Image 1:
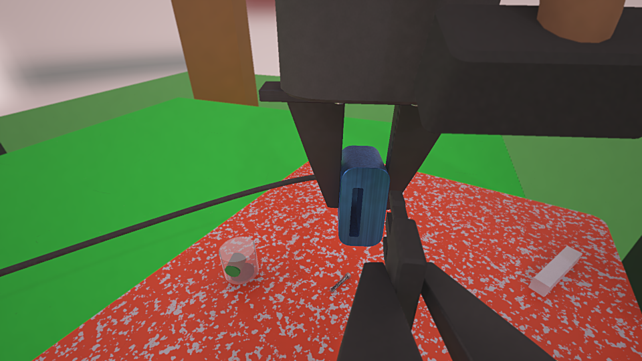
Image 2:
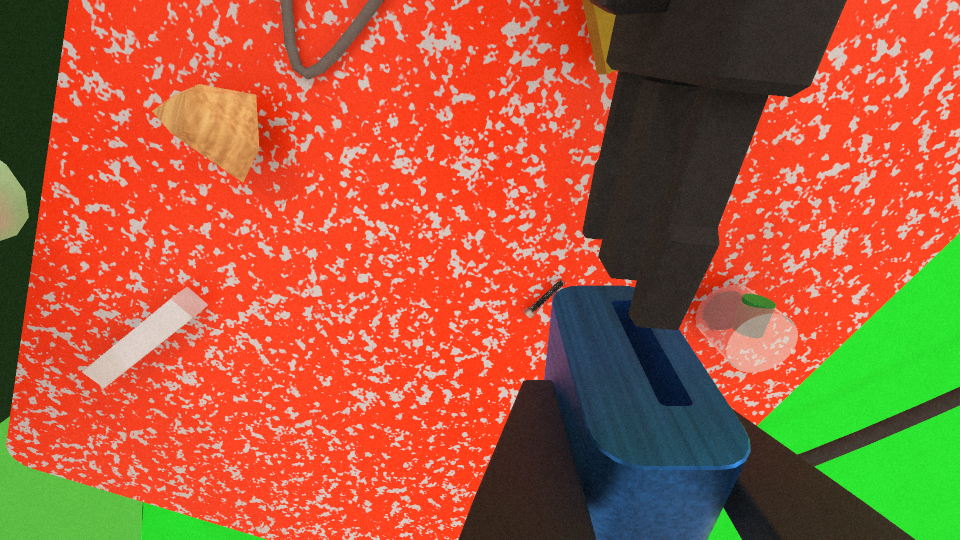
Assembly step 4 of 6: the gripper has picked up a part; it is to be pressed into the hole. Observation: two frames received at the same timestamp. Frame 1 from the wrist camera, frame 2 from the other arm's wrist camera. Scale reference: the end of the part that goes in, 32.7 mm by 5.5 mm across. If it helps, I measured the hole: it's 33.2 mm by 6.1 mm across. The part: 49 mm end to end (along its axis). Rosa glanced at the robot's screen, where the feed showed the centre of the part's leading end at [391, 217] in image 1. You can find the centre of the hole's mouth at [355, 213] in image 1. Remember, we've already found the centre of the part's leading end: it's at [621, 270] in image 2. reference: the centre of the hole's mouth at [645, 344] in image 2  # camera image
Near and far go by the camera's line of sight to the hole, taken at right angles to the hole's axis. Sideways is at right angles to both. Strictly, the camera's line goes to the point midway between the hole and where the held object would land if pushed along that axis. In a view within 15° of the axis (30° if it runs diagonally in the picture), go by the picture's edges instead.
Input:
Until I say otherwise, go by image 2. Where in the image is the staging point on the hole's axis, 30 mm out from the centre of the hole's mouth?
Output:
[679, 211]
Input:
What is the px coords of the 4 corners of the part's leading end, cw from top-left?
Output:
[581, 230], [611, 233], [680, 330], [635, 326]
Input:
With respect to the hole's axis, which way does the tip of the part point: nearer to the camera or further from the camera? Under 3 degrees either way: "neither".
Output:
nearer
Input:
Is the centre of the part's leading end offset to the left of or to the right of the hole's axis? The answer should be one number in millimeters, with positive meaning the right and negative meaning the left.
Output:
-7
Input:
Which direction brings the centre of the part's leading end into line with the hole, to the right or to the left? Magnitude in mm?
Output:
7 mm right
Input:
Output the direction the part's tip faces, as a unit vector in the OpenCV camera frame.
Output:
[-0.09, 0.88, 0.47]
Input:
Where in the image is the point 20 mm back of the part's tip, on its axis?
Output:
[660, 132]
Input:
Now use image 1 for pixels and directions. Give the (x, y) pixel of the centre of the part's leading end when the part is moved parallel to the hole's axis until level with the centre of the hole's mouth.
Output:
[382, 191]
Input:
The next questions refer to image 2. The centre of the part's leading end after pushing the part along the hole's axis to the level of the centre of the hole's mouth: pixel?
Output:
[596, 397]
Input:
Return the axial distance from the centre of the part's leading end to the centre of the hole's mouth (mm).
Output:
27
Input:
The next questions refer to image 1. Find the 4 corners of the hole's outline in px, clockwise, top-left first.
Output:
[352, 187], [363, 188], [359, 236], [349, 236]
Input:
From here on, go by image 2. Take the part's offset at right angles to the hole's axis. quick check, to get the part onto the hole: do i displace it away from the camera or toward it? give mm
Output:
away from the camera, 19 mm
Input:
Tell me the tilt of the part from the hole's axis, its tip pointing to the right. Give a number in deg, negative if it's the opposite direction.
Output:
-4.1
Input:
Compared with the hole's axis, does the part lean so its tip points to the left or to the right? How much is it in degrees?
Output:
4.1 degrees left
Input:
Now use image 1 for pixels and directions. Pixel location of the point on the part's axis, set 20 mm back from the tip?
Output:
[396, 245]
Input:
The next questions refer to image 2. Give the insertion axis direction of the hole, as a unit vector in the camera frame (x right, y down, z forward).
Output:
[0.00, 0.87, 0.50]
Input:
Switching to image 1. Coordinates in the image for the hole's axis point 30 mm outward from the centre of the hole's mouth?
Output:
[360, 246]
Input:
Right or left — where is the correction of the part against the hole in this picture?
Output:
Left
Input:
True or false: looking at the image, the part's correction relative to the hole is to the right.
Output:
False
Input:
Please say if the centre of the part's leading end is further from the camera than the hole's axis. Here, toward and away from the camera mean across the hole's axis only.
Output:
no
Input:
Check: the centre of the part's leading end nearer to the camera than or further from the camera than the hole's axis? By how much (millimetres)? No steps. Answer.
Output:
10 mm nearer
